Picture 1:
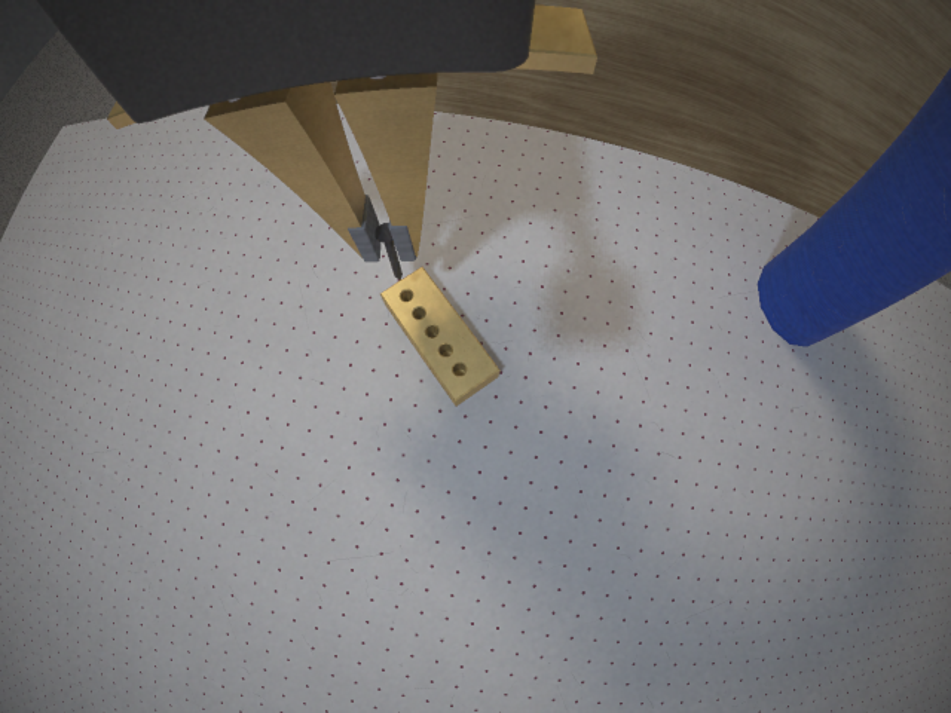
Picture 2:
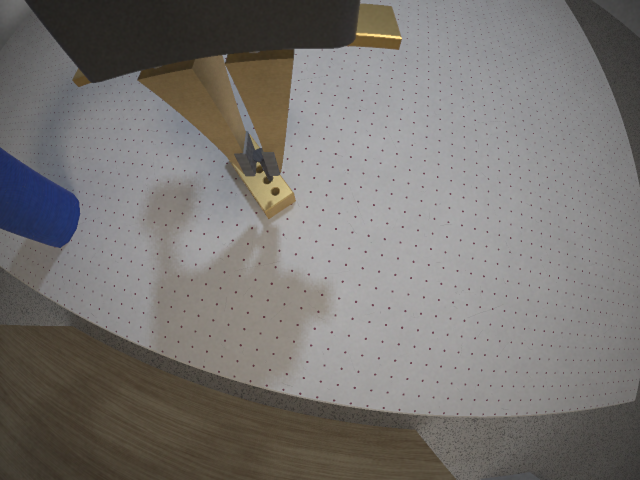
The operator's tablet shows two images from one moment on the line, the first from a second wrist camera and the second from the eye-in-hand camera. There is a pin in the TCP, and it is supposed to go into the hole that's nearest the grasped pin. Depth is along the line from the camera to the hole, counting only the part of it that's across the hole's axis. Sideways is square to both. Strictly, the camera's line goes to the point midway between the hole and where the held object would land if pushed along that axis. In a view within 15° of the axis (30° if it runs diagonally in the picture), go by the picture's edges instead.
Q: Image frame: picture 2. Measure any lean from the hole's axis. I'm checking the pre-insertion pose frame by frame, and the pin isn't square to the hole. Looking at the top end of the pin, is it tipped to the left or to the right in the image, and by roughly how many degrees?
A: To the left, about 2°
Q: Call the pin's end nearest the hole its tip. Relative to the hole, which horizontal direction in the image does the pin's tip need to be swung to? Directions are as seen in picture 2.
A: Left
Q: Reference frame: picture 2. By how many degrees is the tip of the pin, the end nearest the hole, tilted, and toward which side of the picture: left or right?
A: 2° to the right
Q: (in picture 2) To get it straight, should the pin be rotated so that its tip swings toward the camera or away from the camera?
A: Toward the camera
